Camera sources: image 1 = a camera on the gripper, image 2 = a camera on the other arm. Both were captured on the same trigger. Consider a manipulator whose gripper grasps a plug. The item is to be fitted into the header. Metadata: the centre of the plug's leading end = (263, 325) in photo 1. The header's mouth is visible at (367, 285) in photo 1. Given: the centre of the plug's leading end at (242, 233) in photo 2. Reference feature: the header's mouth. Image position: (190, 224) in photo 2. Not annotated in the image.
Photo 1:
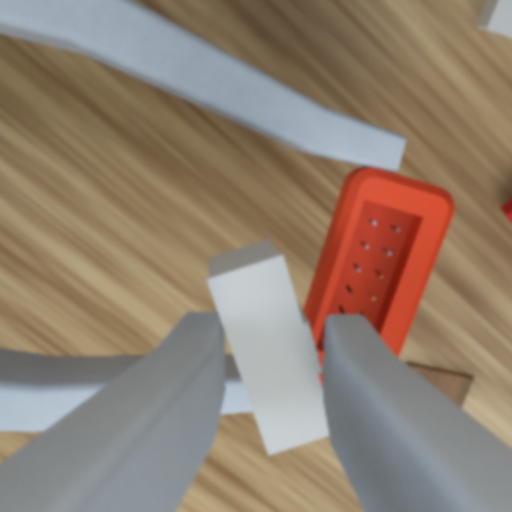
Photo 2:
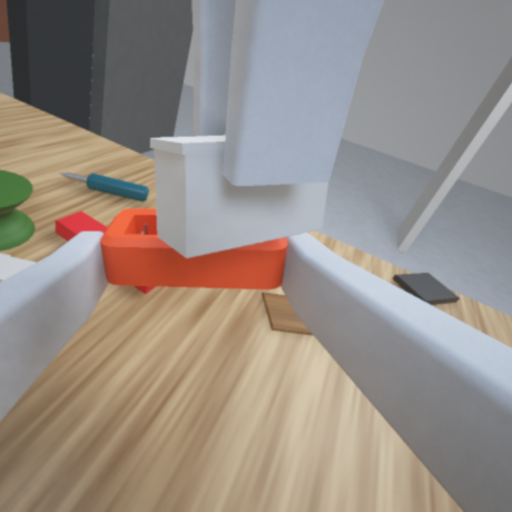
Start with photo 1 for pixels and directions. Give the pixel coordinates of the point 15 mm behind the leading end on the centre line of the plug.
(270, 347)
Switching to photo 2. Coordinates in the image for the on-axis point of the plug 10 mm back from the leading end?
(244, 193)
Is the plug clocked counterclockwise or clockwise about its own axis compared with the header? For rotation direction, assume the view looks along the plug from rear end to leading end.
Counterclockwise
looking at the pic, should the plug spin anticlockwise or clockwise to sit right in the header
clockwise
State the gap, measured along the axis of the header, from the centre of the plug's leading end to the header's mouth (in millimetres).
8
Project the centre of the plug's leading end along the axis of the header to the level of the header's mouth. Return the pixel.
(240, 263)
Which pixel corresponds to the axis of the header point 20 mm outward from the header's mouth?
(189, 162)
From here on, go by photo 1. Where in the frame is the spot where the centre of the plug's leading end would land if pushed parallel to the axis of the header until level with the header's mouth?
(264, 315)
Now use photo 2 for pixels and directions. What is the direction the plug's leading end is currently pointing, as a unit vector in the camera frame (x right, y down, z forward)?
[0.00, 0.93, 0.36]
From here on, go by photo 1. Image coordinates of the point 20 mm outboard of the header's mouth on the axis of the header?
(382, 305)
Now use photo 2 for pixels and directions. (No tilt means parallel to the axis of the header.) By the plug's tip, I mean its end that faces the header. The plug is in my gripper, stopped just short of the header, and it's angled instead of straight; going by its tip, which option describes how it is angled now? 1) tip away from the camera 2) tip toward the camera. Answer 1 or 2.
2
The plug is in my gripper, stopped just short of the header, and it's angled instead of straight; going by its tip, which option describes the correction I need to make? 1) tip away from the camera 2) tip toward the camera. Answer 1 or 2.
1
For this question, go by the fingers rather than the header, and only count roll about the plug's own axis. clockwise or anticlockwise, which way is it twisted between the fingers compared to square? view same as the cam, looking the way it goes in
anticlockwise
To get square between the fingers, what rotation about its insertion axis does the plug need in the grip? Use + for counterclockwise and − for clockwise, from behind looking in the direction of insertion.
-18°
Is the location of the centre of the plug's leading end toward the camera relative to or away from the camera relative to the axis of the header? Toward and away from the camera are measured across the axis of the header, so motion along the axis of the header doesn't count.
Toward
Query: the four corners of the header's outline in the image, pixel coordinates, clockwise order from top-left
(134, 214), (250, 216), (254, 236), (123, 234)
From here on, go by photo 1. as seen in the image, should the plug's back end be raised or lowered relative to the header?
it should be raised.
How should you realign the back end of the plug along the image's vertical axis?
Tilt it up
